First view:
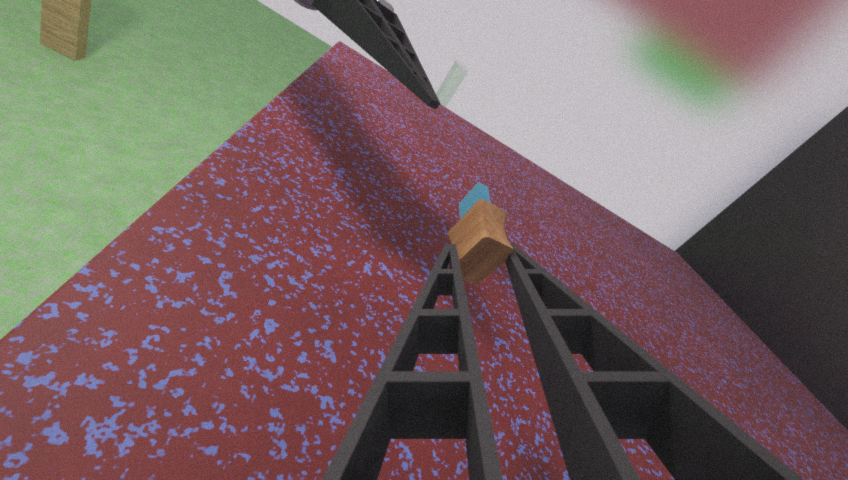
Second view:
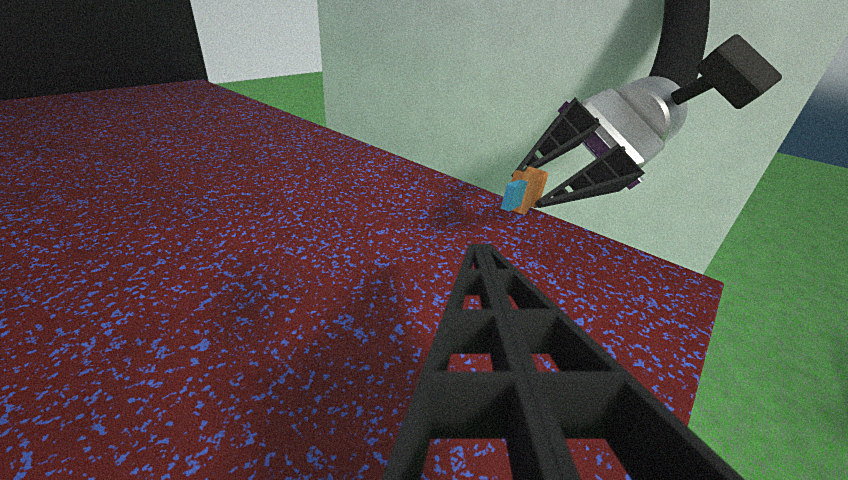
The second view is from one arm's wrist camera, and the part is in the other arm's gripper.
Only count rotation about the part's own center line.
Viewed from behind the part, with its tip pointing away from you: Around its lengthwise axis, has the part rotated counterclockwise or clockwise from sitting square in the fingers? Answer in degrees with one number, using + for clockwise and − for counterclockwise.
32
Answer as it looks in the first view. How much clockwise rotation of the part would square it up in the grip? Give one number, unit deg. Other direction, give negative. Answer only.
-32
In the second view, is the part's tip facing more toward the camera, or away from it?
toward
